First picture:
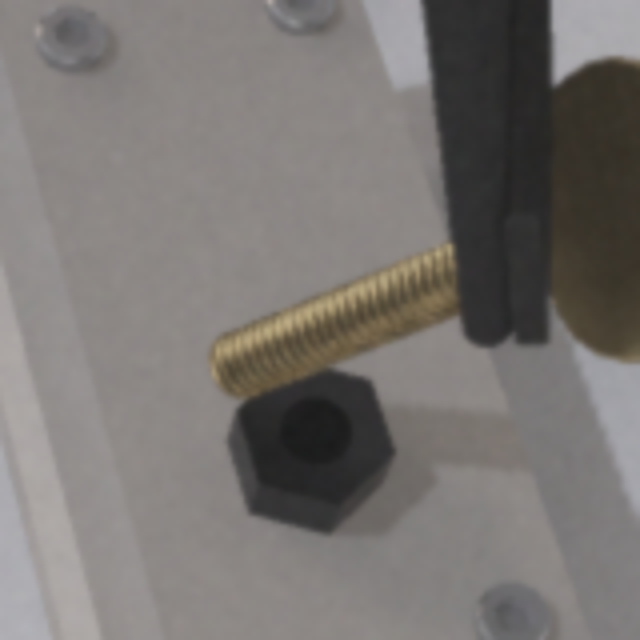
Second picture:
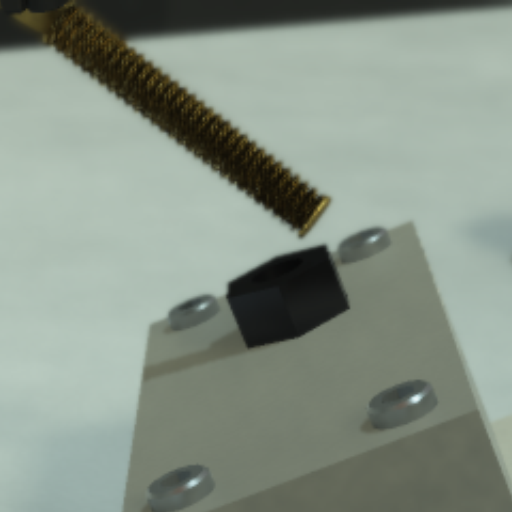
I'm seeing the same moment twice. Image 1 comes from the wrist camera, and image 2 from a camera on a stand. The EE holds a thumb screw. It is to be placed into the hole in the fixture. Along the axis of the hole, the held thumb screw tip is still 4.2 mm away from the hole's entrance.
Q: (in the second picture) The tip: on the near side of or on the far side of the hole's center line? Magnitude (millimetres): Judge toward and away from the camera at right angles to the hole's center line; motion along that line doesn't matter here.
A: 4.7 mm to the near side

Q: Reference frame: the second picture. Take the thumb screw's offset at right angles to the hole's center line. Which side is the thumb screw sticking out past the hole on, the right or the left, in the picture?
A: right

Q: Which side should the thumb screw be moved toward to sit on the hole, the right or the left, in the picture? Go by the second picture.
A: left

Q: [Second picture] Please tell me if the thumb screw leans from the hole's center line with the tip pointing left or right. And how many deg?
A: 30° right

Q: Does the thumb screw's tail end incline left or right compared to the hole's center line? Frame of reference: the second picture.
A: Left

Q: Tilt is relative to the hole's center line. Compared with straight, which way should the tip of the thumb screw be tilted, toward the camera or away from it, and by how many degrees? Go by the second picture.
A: Away from the camera, 18°
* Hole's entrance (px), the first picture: [316, 430]
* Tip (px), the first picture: [232, 366]
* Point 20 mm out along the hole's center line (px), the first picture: [361, 301]
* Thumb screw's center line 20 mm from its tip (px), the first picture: [434, 286]
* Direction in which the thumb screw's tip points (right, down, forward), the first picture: [-0.74, 0.32, 0.59]
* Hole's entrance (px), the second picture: [277, 270]
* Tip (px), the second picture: [316, 219]
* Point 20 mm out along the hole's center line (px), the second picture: [197, 76]
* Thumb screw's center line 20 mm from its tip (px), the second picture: [147, 89]
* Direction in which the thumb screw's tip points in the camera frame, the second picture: [0.79, 0.61, -0.06]
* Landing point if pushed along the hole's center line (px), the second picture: [333, 260]
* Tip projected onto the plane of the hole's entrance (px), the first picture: [225, 392]

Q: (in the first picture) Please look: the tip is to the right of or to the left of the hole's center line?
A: Left

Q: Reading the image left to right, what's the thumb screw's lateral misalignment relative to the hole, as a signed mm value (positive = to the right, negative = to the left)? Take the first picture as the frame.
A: -7.0 mm
